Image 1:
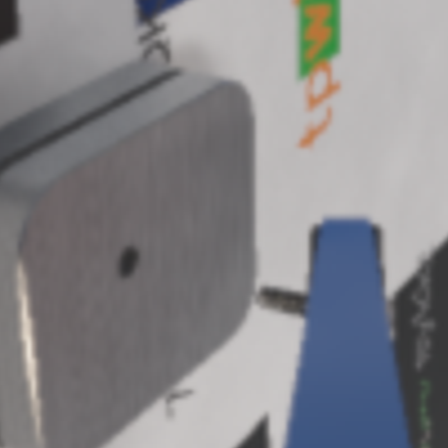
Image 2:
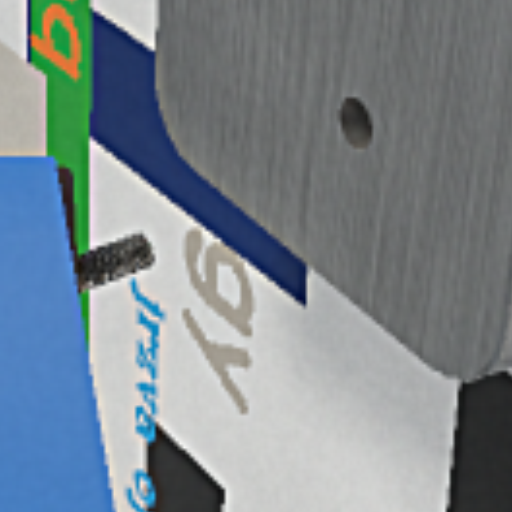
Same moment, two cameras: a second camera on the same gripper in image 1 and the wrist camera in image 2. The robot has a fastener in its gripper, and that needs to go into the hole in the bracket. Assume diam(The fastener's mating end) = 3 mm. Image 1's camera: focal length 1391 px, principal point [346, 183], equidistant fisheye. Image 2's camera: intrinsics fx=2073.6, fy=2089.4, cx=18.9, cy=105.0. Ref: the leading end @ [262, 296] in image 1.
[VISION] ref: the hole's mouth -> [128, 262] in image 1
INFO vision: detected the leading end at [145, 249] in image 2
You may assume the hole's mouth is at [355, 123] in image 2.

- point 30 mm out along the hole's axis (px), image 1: [329, 320]
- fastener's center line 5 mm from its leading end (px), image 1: [298, 304]
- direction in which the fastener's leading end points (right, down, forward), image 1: [-0.88, -0.13, 0.46]
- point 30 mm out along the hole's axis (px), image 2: [45, 204]
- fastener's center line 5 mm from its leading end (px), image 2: [91, 269]
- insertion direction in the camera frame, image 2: [0.88, -0.21, 0.42]
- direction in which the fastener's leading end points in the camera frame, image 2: [0.88, -0.29, 0.38]
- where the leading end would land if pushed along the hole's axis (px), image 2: [383, 183]
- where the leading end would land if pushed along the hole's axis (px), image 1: [106, 251]

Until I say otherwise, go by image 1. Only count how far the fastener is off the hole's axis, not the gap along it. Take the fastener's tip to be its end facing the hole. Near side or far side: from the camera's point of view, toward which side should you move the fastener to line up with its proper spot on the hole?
Far side
